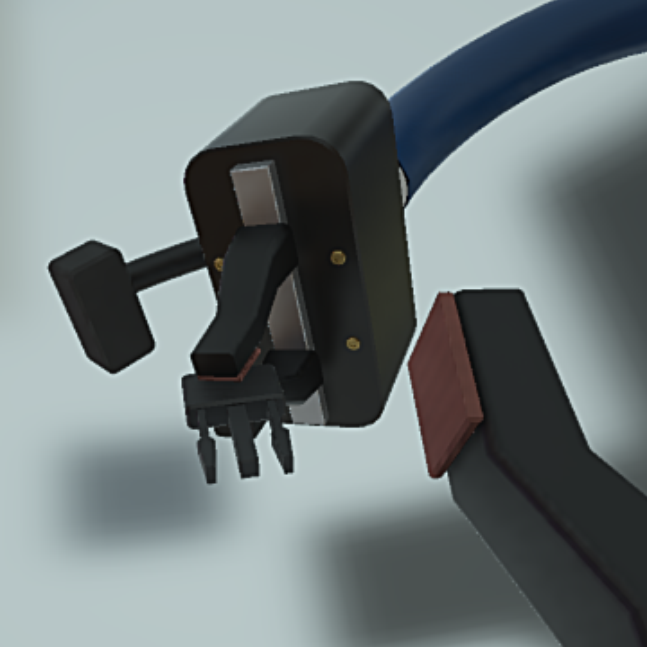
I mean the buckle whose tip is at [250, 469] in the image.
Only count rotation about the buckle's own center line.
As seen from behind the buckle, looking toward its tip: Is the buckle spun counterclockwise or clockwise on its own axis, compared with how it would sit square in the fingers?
counterclockwise

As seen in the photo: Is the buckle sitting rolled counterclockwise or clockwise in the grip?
clockwise
